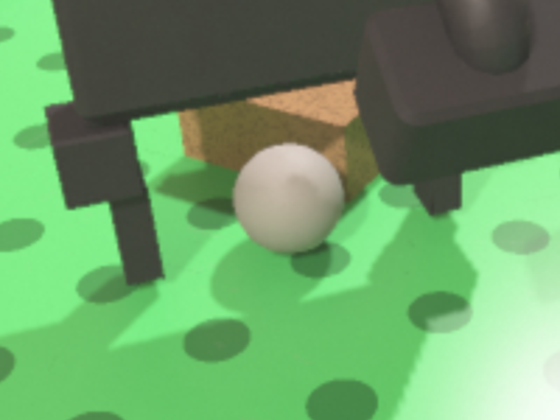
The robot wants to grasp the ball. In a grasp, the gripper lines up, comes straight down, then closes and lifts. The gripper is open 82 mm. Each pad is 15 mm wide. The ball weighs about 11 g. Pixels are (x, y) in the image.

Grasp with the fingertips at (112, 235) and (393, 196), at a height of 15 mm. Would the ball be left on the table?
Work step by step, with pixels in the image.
Way in: clear.
The fingers overlap it by 17 mm from their tips.
Width at the pads: 31 mm
Once gripped, the pads press on it head-on.
Weight: about 11 g
Center of mass: (288, 198), 5 mm horizontally from the middle of where it's gripped
The pads can hold that.
Answer: No.
